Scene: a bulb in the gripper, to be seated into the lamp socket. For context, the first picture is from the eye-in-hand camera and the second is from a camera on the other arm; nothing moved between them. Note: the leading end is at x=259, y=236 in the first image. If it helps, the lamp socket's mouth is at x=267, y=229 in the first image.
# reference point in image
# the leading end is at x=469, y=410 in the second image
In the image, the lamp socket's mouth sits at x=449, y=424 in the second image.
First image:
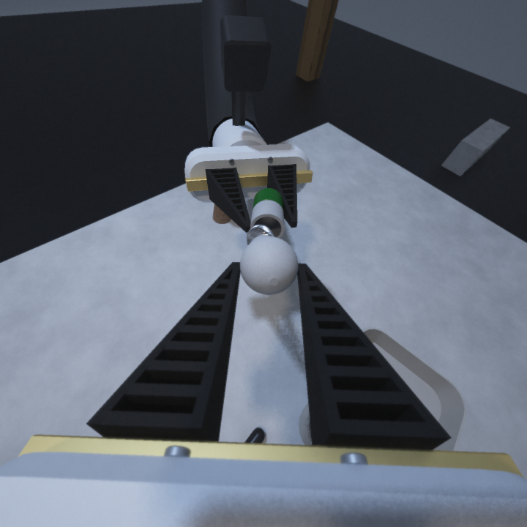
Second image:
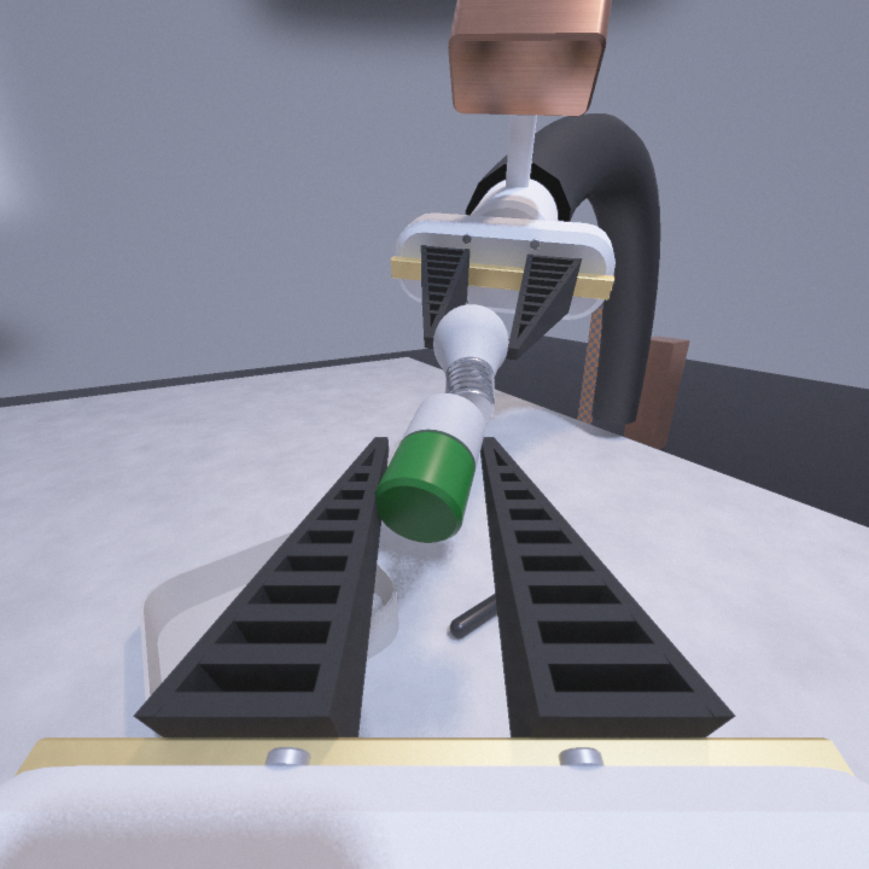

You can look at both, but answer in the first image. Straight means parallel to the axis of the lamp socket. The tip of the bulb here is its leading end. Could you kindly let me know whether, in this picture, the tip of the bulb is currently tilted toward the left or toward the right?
The tip is tilted toward the left.
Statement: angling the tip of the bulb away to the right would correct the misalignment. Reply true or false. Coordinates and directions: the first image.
true
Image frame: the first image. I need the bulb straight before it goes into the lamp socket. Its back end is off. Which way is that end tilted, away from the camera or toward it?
Toward the camera.
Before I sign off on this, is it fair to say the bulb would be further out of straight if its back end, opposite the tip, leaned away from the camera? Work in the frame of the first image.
No
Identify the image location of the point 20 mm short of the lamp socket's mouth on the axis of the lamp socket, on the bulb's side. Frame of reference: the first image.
x=266, y=248
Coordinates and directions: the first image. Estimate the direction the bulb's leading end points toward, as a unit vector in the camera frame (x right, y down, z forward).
[-0.14, -0.50, 0.85]
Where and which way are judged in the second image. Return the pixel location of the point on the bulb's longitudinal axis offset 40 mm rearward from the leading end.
x=470, y=336
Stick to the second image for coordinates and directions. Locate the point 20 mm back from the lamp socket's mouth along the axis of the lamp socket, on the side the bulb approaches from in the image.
x=462, y=391
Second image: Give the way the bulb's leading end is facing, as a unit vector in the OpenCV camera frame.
[-0.07, 0.77, -0.64]
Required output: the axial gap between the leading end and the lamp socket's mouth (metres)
0.009 m
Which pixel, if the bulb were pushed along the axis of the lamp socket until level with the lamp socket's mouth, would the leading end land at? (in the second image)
x=464, y=426
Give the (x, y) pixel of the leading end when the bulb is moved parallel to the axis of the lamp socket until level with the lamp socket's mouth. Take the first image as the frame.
x=260, y=228
